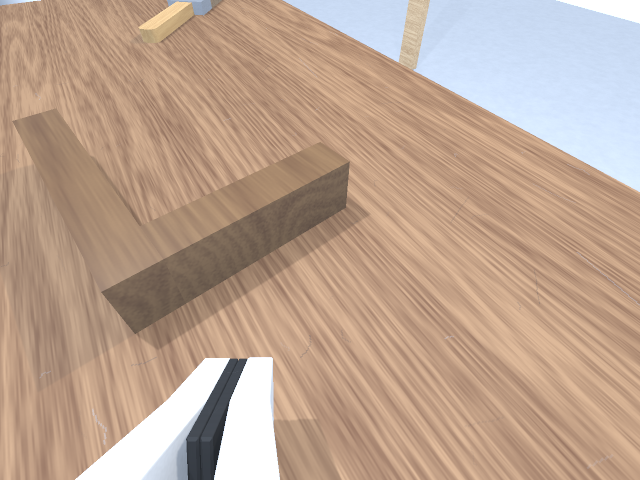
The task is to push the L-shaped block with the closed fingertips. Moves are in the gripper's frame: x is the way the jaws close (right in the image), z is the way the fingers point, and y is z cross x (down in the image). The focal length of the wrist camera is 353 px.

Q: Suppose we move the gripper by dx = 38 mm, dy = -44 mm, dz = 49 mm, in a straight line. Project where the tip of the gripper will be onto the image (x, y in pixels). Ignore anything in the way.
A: (355, 226)

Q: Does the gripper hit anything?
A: No.

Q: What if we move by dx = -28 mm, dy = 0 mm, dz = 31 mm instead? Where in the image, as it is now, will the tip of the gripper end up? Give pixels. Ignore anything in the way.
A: (183, 346)

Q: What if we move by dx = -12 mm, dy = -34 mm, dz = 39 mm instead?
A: (229, 253)

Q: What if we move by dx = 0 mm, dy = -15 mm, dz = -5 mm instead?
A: (234, 346)

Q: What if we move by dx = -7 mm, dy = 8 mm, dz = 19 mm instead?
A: (230, 384)

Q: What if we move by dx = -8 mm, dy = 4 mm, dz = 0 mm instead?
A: (213, 402)
